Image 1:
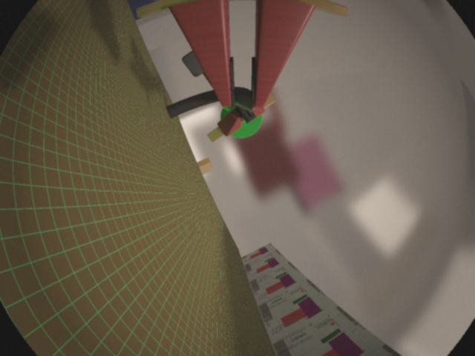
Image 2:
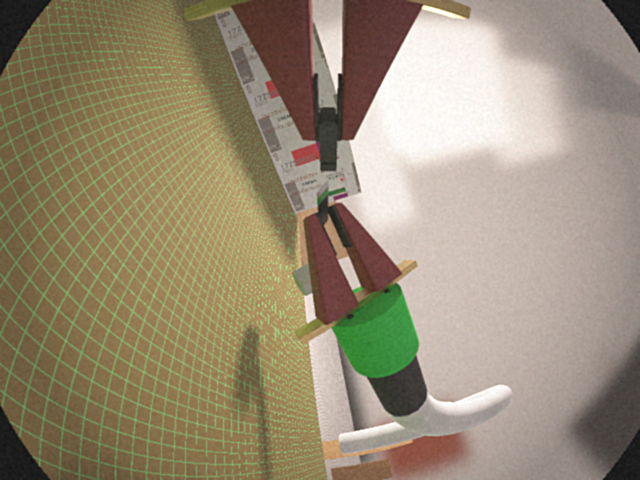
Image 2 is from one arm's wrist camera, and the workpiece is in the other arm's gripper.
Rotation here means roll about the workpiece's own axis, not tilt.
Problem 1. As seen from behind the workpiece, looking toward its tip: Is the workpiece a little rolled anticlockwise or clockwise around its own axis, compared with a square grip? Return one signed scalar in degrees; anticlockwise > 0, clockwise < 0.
-29
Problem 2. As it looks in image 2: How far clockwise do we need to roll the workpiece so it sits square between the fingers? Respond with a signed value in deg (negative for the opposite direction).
29
